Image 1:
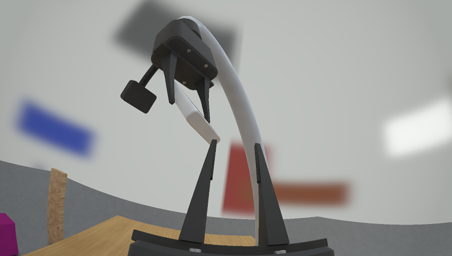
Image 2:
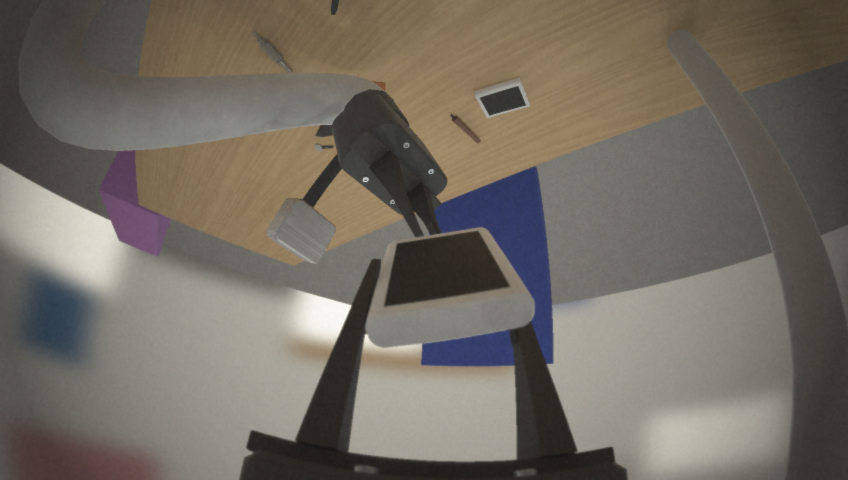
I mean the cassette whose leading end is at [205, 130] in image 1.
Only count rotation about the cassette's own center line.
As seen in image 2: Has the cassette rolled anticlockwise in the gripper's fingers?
Yes

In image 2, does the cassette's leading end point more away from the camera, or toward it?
Away

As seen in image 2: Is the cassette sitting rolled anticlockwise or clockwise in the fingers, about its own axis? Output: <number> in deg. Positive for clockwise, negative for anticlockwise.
-15
